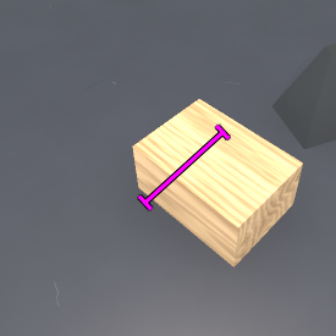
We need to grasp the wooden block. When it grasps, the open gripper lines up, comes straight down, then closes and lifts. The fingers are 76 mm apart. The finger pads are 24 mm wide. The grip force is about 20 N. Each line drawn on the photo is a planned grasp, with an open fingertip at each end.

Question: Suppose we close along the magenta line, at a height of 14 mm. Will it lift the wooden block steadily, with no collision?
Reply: Yes
